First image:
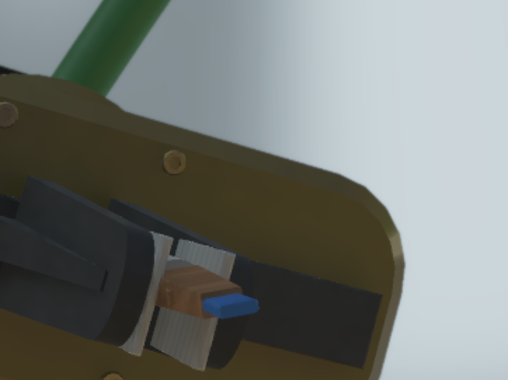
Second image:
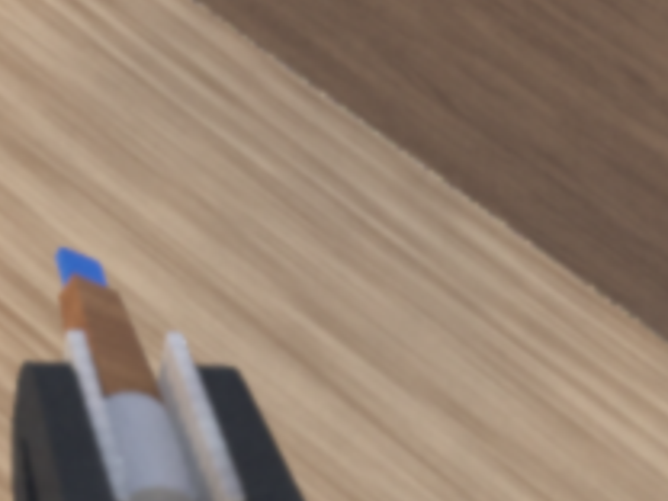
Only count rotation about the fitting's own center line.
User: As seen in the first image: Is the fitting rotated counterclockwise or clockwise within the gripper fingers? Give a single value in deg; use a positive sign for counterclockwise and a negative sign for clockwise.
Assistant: 24
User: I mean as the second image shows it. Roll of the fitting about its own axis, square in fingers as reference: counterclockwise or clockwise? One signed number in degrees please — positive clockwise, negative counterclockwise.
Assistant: 24
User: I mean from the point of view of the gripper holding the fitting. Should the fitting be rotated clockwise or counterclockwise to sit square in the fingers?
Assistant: Counterclockwise
